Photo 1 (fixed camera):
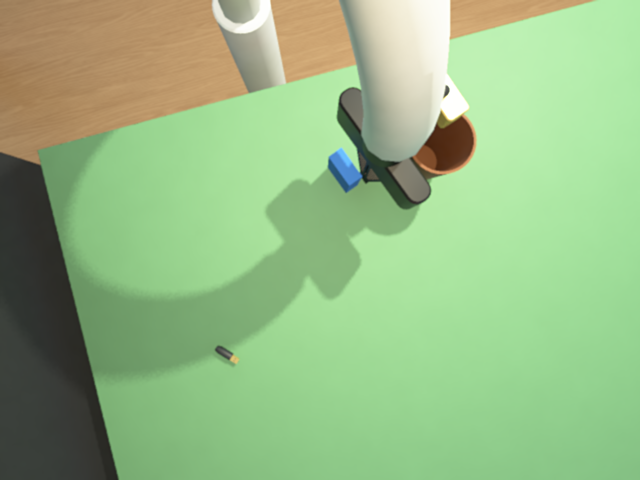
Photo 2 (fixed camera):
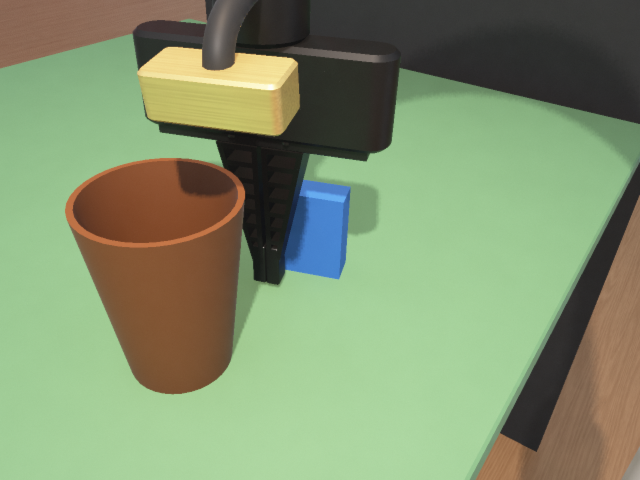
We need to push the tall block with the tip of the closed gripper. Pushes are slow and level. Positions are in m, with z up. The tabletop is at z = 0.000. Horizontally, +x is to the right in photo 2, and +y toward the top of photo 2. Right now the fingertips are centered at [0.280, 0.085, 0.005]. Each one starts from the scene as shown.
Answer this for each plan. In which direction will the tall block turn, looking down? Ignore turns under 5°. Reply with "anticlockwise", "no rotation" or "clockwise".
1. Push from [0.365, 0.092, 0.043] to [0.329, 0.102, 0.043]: no rotation
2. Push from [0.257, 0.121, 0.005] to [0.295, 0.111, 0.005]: no rotation
